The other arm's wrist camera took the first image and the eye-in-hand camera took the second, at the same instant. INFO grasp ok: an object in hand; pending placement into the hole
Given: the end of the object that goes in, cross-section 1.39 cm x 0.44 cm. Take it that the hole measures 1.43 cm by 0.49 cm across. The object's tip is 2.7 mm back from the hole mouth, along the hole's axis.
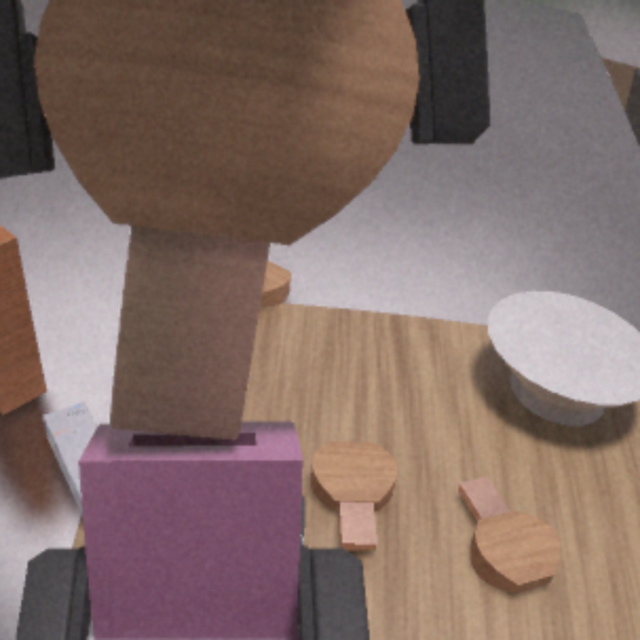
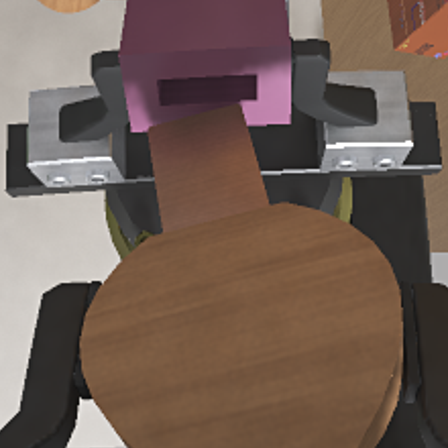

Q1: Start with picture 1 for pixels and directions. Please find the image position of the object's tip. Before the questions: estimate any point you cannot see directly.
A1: [173, 428]
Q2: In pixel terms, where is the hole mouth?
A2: [193, 439]
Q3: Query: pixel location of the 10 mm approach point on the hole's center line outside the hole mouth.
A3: [191, 354]
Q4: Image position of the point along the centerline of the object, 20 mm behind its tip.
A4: [197, 244]
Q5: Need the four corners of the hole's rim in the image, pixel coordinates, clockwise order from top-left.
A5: [133, 434], [255, 433], [256, 446], [128, 446]
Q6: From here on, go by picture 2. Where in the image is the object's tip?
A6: [196, 125]
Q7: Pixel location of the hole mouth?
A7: [207, 90]
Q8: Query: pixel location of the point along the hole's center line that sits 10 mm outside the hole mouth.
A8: [207, 135]
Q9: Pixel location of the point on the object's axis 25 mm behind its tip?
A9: [225, 255]
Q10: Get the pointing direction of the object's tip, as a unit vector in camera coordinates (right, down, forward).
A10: [-0.21, -0.80, 0.57]
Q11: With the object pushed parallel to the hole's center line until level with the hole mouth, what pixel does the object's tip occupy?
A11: [196, 113]
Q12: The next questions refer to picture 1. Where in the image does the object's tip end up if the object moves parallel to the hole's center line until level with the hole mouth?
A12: [173, 451]
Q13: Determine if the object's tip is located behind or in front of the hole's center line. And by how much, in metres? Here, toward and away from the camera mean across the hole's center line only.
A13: in front, 0.0042 m
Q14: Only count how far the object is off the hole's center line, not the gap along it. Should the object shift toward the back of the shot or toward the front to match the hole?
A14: Toward the back
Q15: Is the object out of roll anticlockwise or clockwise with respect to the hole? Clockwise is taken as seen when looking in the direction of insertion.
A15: anticlockwise
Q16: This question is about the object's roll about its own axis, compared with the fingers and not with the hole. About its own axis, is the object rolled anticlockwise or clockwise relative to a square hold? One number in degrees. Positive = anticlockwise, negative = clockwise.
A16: 7
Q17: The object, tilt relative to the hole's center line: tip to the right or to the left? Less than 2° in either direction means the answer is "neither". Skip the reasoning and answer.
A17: left
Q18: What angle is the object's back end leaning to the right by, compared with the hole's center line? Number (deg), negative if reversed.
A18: 8
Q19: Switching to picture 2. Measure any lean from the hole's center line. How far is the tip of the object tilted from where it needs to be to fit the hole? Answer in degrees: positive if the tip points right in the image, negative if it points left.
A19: -9°
